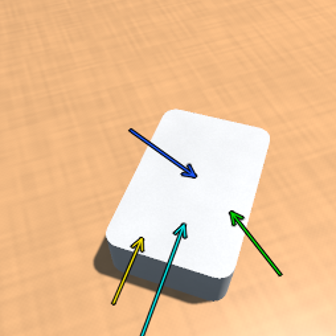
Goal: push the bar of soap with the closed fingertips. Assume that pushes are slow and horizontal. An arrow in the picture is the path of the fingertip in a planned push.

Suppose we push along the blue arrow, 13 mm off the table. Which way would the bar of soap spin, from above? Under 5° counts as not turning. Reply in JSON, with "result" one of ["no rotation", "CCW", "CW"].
{"result": "CW"}
